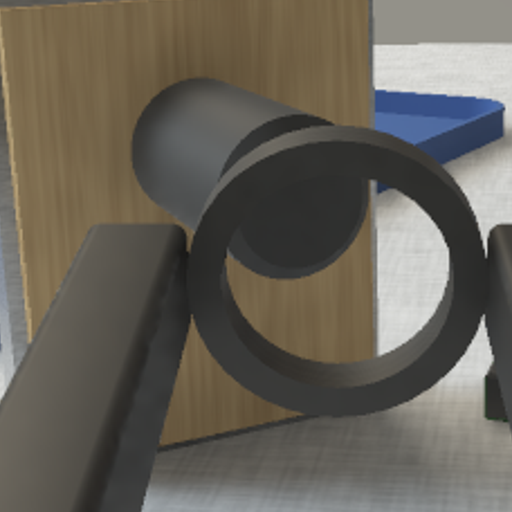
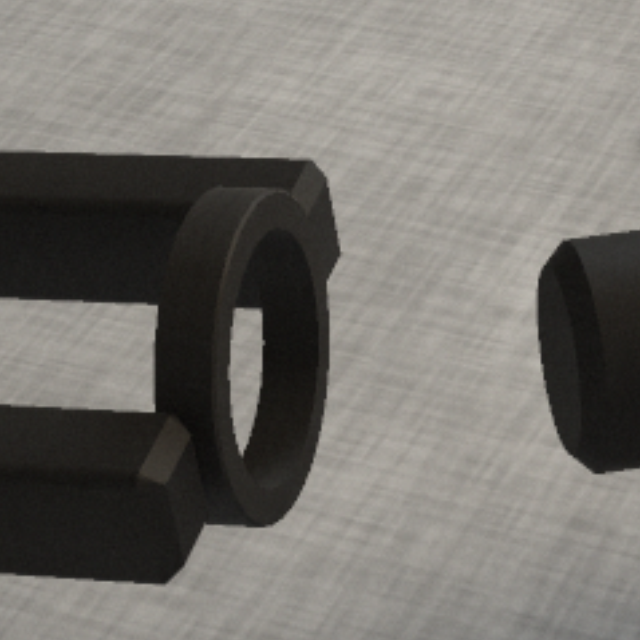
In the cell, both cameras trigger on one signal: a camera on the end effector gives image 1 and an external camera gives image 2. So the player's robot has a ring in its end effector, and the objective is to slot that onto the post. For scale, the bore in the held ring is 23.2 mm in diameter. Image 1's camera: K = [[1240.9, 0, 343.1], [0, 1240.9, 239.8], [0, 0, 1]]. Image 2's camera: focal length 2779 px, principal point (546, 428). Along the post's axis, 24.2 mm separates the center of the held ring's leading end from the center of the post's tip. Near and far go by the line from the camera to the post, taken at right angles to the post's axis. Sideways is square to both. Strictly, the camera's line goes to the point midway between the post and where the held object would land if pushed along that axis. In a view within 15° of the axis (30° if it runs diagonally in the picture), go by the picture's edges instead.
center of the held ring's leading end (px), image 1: (337, 263)
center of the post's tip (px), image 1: (301, 201)
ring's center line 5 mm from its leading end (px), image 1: (337, 283)
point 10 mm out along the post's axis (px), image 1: (336, 220)
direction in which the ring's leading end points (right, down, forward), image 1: [0.00, -0.37, 0.93]
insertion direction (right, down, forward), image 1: [-0.44, -0.24, 0.87]
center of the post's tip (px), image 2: (558, 360)
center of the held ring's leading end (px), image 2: (276, 358)
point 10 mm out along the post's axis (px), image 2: (447, 375)
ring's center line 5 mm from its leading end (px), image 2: (223, 356)
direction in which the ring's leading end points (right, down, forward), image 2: [0.97, 0.05, -0.24]
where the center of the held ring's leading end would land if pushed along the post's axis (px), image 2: (541, 321)
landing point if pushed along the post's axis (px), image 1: (250, 211)
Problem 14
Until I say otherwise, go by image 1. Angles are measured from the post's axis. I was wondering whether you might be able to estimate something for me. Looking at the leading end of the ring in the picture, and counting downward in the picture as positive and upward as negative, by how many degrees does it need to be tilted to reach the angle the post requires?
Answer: +19°
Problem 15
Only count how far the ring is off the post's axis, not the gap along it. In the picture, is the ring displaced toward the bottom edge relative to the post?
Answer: Yes
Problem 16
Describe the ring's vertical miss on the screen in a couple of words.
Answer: Too far down
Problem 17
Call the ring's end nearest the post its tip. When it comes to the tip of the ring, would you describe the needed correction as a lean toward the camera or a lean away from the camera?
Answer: Toward
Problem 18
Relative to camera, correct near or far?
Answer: Far
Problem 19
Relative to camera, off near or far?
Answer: Near
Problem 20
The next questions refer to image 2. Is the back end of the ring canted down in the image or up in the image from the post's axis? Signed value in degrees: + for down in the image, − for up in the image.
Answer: -10
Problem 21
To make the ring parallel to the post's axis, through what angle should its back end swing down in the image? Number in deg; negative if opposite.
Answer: 10
